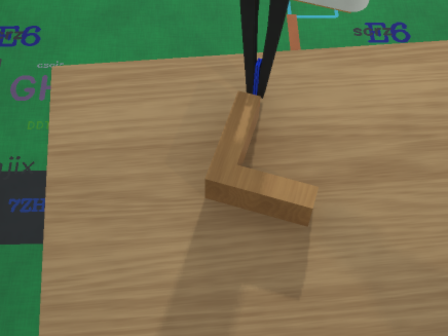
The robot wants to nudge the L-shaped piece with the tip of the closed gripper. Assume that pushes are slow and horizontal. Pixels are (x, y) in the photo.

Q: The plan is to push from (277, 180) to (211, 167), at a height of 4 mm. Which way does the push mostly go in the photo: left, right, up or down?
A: left

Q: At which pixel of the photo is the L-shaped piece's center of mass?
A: (249, 166)

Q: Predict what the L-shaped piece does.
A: It slides along with almost no turn.
